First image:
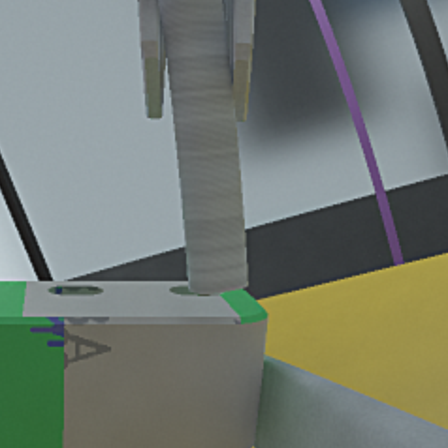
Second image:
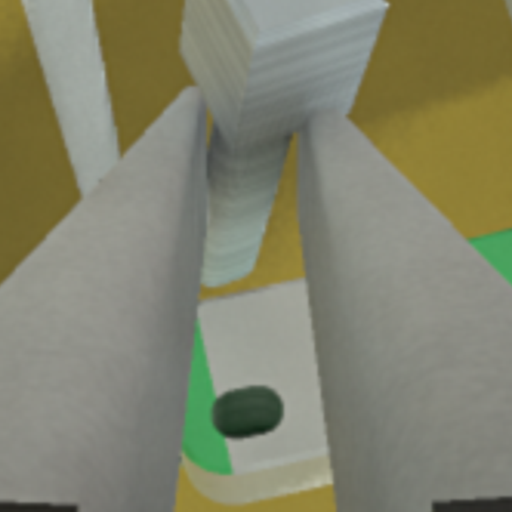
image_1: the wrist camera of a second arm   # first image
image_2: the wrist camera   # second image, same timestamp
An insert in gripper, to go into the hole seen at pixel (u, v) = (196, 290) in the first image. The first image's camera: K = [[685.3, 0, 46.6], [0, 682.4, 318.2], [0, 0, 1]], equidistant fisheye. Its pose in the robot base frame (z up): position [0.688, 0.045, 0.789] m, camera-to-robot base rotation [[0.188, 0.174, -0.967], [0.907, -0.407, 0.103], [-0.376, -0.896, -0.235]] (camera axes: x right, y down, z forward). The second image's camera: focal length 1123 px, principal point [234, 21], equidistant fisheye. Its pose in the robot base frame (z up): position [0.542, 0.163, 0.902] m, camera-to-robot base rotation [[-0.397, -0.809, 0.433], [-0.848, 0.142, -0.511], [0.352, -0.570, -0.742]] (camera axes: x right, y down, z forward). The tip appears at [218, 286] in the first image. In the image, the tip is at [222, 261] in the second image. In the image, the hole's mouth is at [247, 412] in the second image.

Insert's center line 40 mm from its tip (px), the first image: [196, 42]
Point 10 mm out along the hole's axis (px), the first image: [198, 241]
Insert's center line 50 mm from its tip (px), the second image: [263, 84]
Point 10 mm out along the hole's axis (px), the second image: [246, 394]
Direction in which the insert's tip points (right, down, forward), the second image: [-0.10, 0.58, 0.81]
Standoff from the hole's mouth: 6.3 mm
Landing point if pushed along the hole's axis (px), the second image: [223, 276]
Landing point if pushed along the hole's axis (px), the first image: [216, 323]

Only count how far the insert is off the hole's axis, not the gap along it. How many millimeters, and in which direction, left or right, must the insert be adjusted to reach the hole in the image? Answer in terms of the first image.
4.0 mm, left

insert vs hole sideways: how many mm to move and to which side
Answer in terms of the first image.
4.0 mm, left

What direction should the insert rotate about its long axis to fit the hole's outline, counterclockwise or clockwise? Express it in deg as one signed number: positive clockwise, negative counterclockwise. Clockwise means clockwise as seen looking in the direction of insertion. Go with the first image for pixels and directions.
12

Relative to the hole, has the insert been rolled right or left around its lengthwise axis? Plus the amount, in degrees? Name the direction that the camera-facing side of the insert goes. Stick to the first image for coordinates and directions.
Right, 12 deg

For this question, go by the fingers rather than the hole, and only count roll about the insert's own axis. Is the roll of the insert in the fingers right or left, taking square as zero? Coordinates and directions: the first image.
Right

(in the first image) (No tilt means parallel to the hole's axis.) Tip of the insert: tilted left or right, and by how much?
Right by 7°

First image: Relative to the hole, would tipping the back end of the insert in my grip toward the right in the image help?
Yes

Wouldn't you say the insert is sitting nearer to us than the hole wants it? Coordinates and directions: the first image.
Yes

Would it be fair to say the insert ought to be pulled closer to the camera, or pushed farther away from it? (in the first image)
pushed

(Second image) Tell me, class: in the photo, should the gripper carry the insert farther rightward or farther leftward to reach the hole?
It should carry it farther rightward.

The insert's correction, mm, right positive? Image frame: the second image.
2.1 mm

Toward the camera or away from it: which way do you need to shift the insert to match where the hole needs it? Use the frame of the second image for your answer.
Toward

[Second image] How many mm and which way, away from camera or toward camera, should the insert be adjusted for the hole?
22.1 mm toward the camera.
